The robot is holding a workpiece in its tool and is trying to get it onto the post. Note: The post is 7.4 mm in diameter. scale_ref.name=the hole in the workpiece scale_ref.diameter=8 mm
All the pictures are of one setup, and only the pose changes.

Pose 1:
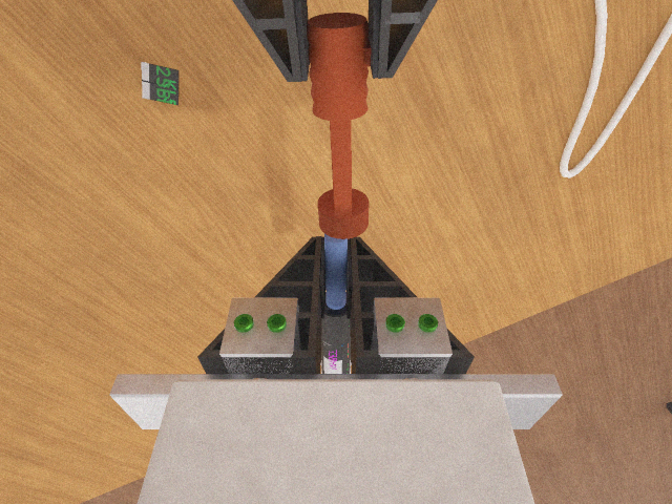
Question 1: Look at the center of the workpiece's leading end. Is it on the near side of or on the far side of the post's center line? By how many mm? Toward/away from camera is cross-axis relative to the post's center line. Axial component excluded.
far side, 0.1 mm

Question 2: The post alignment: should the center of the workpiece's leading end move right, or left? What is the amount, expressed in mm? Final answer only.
left, 2.4 mm

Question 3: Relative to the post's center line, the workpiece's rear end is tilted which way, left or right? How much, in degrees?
left, 2 deg
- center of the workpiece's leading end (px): (343, 223)
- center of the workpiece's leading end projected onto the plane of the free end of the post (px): (343, 235)

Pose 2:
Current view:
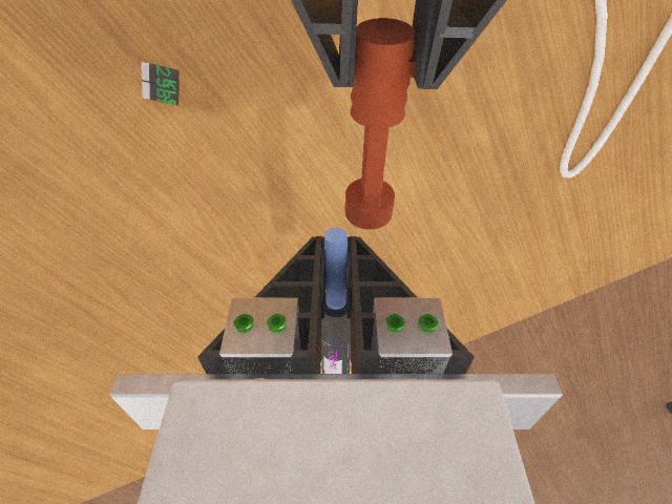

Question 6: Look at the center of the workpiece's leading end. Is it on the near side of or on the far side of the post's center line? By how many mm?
far side, 7.3 mm

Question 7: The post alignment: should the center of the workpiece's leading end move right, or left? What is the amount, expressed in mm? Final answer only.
left, 10.1 mm
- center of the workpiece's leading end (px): (368, 212)
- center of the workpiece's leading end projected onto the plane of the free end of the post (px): (367, 221)

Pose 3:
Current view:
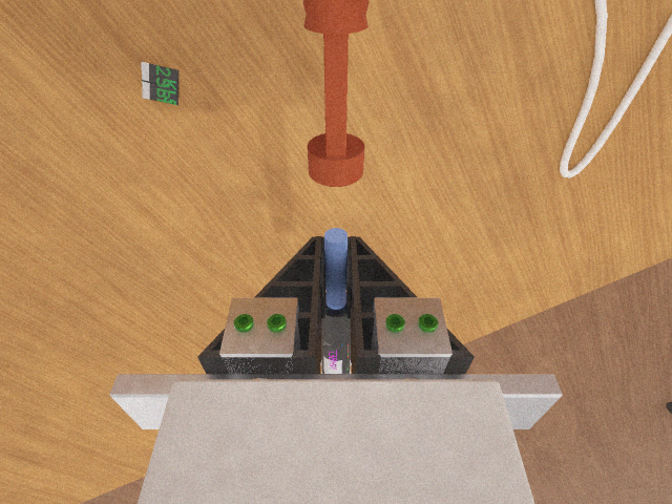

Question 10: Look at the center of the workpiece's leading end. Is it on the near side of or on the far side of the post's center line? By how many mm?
0.0 mm

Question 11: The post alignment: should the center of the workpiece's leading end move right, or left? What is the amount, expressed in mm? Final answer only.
0.0 mm

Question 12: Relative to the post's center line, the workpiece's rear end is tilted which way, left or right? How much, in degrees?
0 deg
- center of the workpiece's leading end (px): (335, 172)
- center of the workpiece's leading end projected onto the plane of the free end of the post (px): (335, 235)

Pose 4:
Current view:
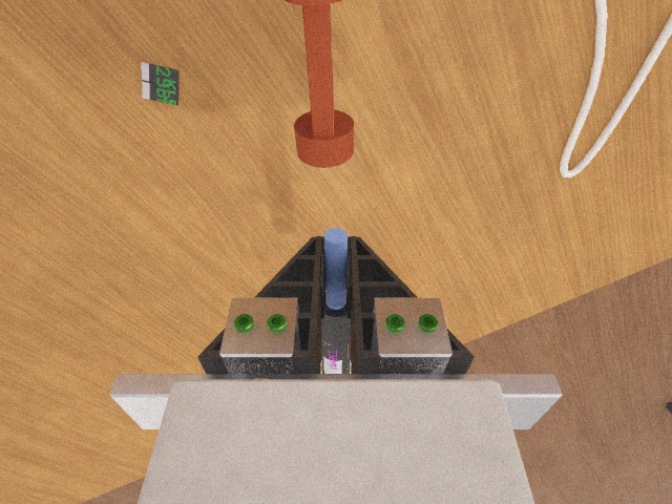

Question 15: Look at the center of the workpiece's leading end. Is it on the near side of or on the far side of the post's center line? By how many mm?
far side, 0.3 mm

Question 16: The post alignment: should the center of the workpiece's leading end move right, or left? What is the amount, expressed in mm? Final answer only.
right, 2.8 mm

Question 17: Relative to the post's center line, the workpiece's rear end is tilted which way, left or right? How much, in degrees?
left, 2 deg
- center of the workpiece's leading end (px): (325, 151)
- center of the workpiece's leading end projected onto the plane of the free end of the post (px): (327, 234)

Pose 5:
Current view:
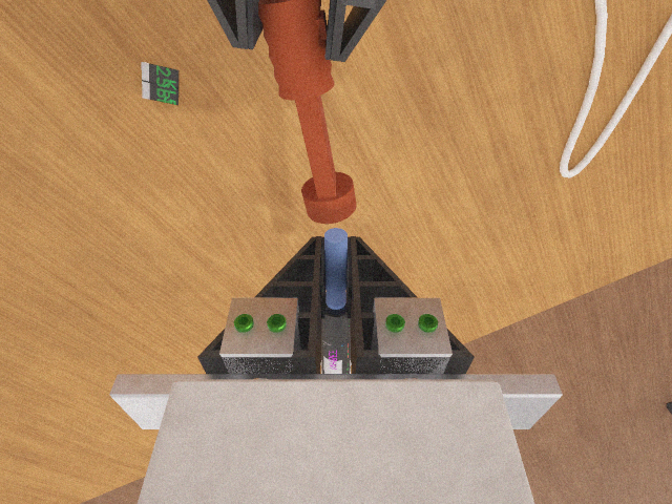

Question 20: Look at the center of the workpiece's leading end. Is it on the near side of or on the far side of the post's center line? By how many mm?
far side, 1.2 mm

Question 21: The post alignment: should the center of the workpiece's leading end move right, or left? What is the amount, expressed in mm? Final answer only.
right, 1.2 mm

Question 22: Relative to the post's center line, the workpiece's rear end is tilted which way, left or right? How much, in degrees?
left, 9 deg
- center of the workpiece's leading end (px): (331, 208)
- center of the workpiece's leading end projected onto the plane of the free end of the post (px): (332, 233)

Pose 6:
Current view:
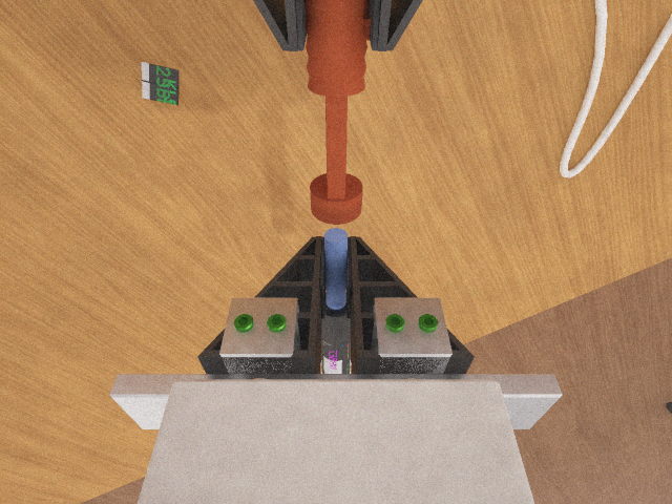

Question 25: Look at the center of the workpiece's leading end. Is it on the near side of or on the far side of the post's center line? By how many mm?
0.0 mm

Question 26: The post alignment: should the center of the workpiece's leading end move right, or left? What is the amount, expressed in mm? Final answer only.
left, 0.1 mm

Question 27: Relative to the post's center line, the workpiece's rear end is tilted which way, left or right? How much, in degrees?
0 deg
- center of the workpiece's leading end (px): (336, 209)
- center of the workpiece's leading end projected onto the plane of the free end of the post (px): (336, 235)

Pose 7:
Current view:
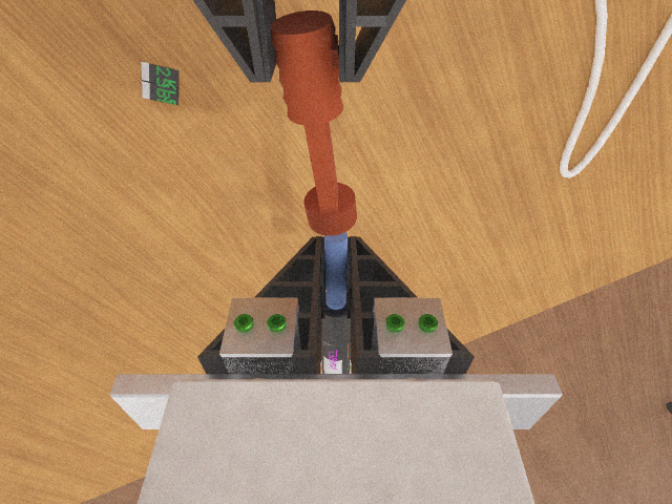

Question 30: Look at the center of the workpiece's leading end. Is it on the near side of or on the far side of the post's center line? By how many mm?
far side, 1.0 mm

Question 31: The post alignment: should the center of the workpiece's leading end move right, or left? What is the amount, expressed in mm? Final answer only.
right, 1.0 mm

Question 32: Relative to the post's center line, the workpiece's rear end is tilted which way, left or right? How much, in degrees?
left, 6 deg
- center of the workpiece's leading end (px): (332, 218)
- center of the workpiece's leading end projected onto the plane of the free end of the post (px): (332, 233)

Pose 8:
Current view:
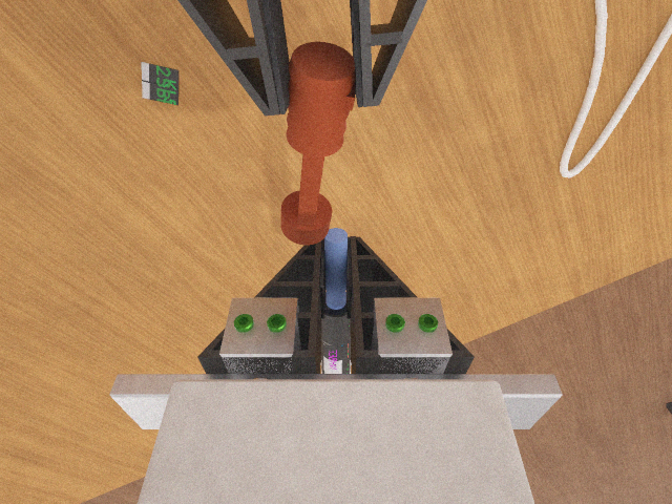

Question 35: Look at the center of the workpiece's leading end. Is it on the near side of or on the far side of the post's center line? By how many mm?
far side, 1.8 mm

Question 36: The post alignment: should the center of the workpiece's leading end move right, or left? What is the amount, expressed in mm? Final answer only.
right, 9.6 mm

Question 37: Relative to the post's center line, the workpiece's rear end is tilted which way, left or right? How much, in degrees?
right, 7 deg
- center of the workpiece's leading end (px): (305, 225)
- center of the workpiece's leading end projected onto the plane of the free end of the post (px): (305, 232)
